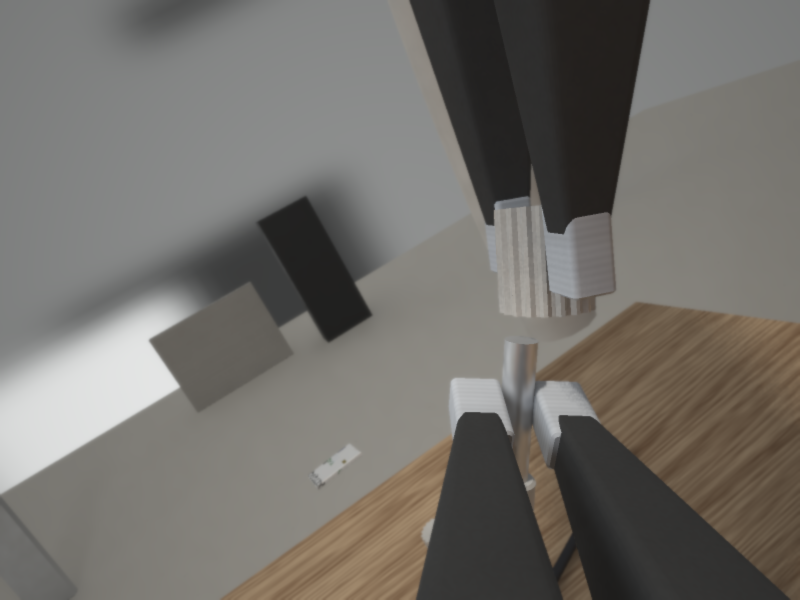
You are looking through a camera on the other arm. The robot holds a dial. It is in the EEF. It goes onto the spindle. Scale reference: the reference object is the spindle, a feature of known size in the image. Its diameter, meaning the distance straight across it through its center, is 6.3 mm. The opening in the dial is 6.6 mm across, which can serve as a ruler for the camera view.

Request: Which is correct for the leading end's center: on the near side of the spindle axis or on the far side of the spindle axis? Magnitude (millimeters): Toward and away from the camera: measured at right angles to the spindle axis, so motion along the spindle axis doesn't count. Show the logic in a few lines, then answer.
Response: Leading end at (546, 309), spindle at (521, 339)
Gap along the axis ≈ 4.7 mm
Pushed straight on, it lands at (544, 331)
Its miss has a component of 10.5 px to the far side
Scale that way ≈ 1.17 px/mm
Offset = 10.5 / 1.17 = 9.0 mm
Answer: Far side, 9.0 mm
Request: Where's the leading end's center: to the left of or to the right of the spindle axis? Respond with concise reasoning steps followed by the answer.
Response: Leading end at (546, 309), spindle at (521, 339)
Gap along the axis ≈ 4.7 mm
Pushed straight on, it lands at (544, 331)
Its miss has a component of 22.9 px right
Scale that way ≈ 5.21 px/mm
Offset = 22.9 / 5.21 = 4.4 mm
Answer: Right
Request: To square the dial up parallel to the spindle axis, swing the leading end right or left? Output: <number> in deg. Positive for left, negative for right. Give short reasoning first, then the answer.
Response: Leading end at (546, 309)
10 mm back along its center line: (544, 260)
If it were straight, that would be at (550, 260)
The difference has a component of 6.0 px left
At about 5.16 px/mm, that's 6.0 / 5.16 = 1.2 mm
Its tail end leans asin(1.2 / 10) = 7° that way, so its leading end points right
Answer: 7
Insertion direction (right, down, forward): [-0.03, 0.99, 0.17]
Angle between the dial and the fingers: 7 degrees
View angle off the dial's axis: 81 degrees
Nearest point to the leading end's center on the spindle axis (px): (523, 316)
